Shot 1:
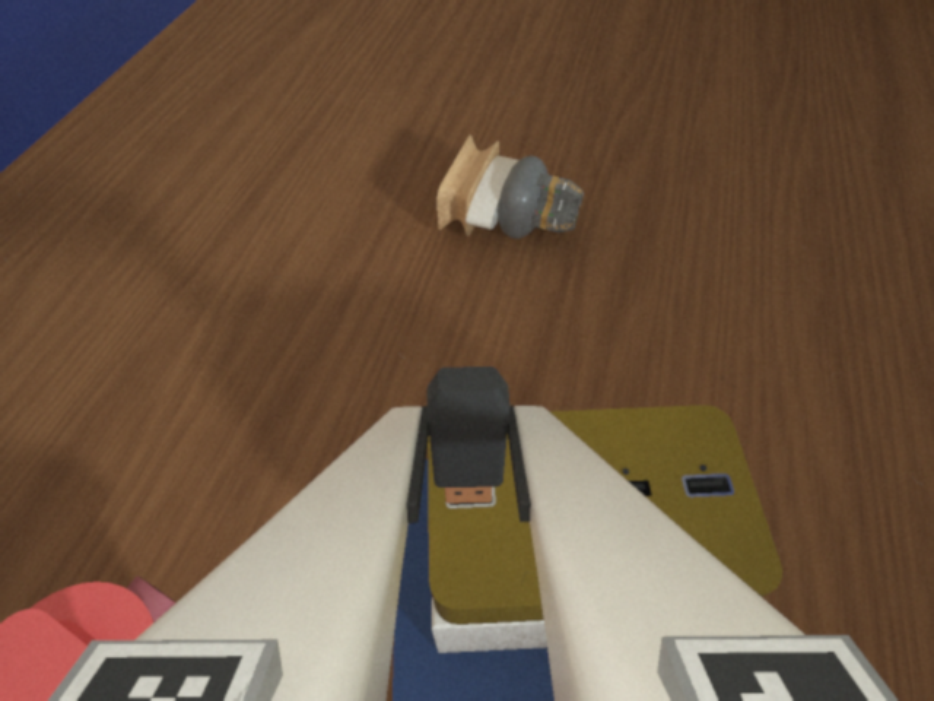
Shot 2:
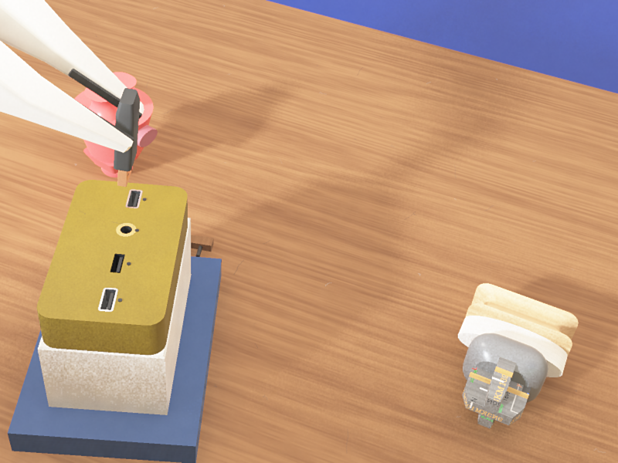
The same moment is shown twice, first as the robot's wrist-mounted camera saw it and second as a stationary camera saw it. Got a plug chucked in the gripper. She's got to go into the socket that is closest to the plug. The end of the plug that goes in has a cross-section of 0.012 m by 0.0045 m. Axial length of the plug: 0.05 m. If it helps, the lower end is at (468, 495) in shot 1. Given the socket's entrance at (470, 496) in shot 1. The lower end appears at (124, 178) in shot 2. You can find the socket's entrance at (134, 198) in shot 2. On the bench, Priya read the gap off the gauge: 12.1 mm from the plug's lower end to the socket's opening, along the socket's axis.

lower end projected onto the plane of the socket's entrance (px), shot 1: (468, 511)
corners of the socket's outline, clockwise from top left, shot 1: (448, 488), (491, 487), (492, 503), (449, 505)

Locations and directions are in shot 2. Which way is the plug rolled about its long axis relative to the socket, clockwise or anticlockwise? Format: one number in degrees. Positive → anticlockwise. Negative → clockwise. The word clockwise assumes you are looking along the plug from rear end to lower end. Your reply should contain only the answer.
-1
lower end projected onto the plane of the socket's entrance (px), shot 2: (125, 197)
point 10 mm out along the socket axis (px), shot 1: (470, 482)

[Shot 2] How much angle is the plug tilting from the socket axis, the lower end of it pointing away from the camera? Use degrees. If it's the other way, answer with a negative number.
1

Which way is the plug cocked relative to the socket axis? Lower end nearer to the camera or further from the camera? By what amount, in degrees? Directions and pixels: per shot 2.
1 deg further
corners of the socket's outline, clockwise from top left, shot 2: (131, 190), (140, 191), (136, 207), (127, 206)

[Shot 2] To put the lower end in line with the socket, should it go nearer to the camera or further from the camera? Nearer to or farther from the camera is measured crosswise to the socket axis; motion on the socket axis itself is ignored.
nearer

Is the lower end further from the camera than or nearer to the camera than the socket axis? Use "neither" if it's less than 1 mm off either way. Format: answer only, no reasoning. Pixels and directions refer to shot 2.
further
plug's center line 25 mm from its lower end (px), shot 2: (126, 139)

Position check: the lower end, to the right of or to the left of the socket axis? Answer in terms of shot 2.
left

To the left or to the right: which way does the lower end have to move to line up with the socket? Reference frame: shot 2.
right
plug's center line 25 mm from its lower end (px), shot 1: (468, 445)
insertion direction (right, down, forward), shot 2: [-0.09, 0.72, 0.68]
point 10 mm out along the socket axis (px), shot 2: (133, 183)
